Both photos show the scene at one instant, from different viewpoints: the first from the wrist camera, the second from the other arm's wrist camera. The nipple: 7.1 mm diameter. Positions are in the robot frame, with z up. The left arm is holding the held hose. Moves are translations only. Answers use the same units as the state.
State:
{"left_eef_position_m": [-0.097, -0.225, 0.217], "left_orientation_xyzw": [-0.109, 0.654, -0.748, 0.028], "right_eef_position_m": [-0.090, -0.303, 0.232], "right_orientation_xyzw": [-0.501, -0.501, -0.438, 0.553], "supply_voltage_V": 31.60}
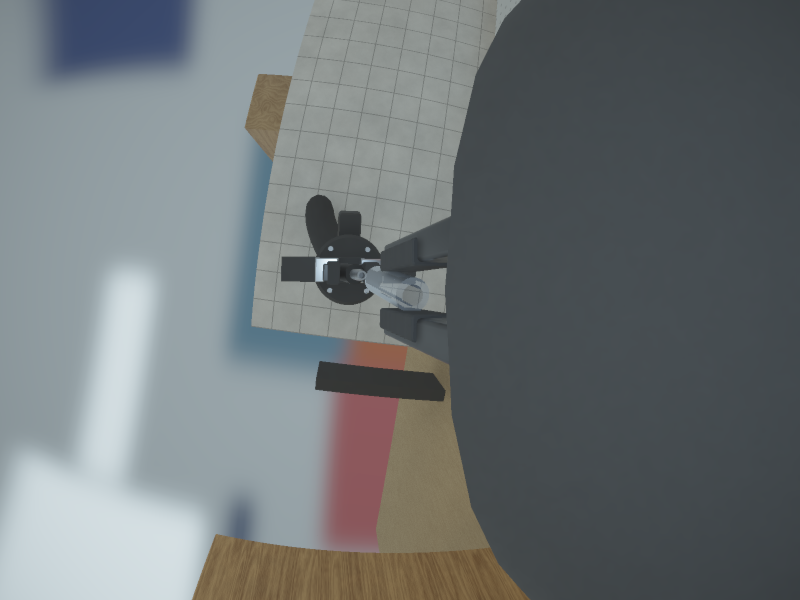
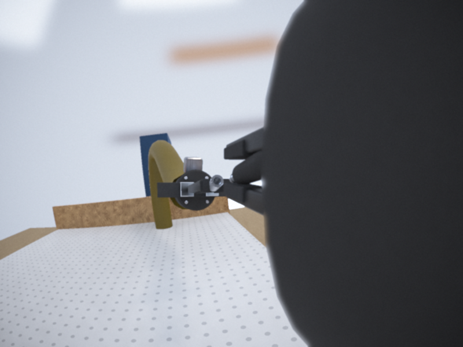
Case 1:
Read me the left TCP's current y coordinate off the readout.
-0.225

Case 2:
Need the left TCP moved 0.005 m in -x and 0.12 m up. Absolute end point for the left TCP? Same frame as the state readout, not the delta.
[-0.102, -0.225, 0.337]

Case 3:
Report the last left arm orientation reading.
[-0.109, 0.654, -0.748, 0.028]
